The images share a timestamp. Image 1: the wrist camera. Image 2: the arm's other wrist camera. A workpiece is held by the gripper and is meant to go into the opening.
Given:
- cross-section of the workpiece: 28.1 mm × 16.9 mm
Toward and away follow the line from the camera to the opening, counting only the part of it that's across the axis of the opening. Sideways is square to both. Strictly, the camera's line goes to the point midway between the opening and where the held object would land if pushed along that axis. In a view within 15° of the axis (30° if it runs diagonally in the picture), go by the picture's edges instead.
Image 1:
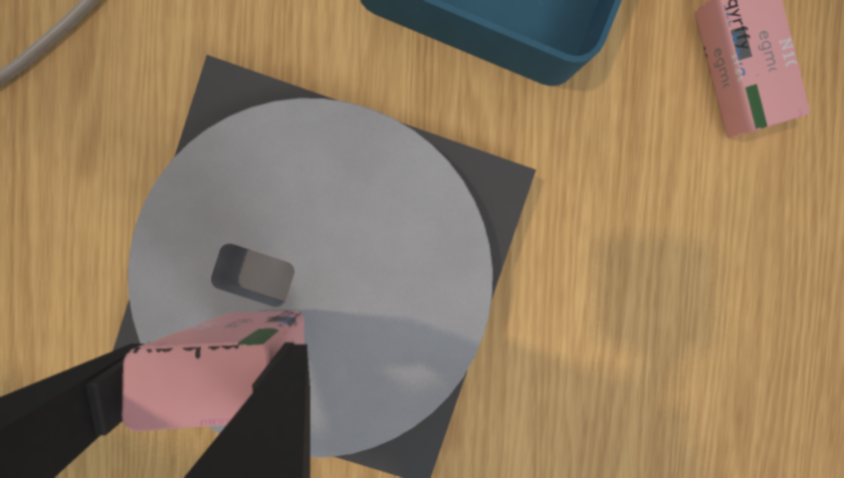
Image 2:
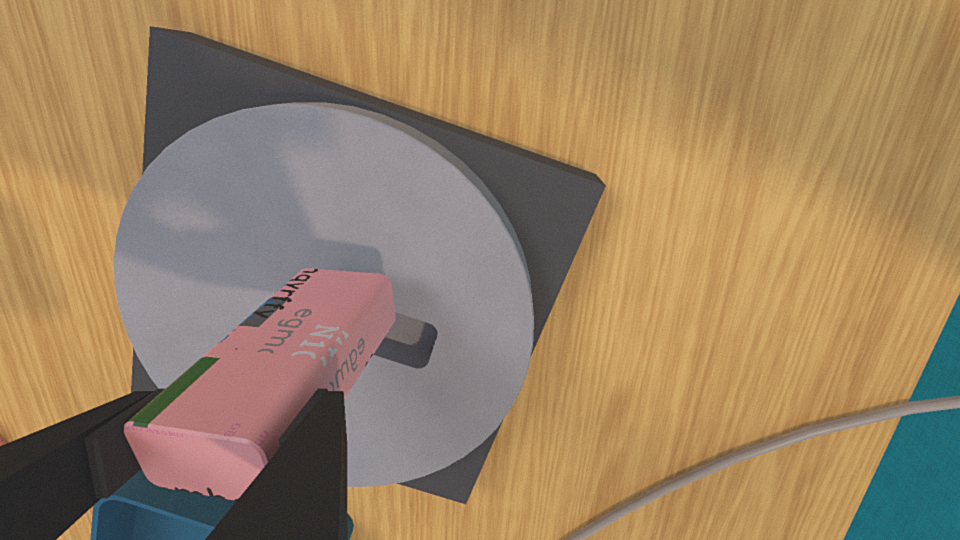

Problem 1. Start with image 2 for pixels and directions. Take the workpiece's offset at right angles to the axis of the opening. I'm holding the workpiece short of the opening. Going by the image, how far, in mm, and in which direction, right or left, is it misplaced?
17 mm, left

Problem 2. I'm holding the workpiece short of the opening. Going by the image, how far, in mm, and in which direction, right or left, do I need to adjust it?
17 mm, right

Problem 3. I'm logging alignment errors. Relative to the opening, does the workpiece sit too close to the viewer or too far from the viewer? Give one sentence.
It sits too close to the viewer.

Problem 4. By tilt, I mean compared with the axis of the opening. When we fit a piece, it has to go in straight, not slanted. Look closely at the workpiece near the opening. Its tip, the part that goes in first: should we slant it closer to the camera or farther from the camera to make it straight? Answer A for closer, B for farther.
B

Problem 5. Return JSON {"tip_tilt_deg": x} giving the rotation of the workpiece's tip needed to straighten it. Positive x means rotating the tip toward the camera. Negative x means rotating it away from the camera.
{"tip_tilt_deg": -8.8}

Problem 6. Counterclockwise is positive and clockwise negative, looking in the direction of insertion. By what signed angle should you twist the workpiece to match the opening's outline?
-19.0°

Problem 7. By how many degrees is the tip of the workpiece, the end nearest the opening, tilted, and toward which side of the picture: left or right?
3.3° to the right

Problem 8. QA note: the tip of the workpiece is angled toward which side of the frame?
Right

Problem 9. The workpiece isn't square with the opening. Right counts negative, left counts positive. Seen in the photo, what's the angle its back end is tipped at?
3.3°
